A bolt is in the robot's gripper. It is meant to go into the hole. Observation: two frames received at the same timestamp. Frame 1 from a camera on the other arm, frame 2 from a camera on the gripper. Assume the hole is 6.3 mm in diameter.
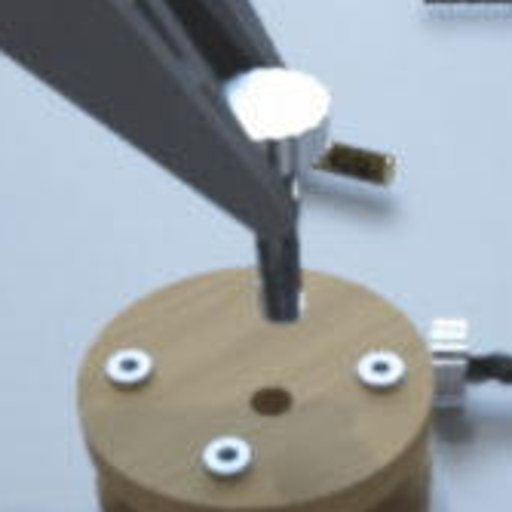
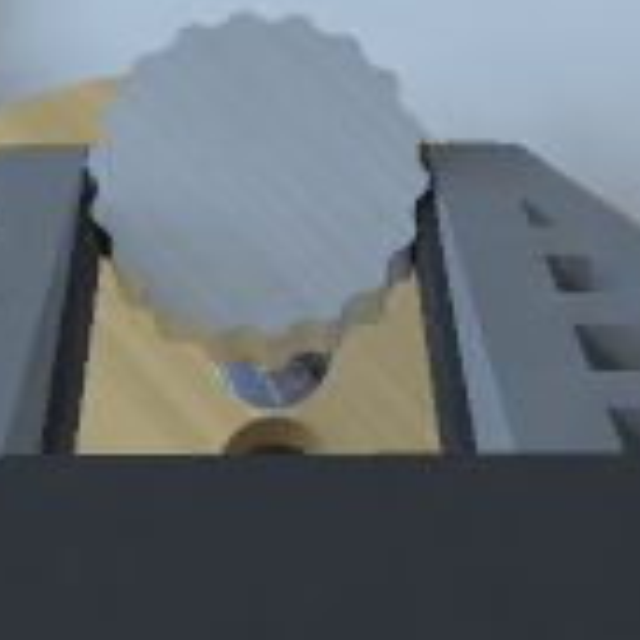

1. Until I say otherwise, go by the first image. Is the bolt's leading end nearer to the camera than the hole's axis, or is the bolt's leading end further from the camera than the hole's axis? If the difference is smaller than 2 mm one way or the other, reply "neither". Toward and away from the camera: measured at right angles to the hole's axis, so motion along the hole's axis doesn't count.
neither
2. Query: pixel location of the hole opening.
[271, 401]
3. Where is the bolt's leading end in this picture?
[282, 312]
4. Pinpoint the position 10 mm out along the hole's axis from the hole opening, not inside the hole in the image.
[266, 345]
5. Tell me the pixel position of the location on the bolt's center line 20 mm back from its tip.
[272, 179]
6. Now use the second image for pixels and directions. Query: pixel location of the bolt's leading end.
[272, 354]
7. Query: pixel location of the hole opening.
[275, 473]
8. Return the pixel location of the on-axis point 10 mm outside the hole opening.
[274, 429]
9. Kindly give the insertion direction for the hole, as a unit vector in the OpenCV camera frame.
[0.00, 0.41, 0.91]
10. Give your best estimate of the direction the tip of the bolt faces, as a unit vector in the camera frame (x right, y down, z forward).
[0.01, 0.42, 0.91]
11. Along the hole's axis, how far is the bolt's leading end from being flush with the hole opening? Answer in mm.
15.6 mm
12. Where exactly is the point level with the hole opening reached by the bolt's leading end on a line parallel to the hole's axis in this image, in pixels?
[273, 428]
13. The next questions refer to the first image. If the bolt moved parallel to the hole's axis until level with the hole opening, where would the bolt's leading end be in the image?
[288, 401]
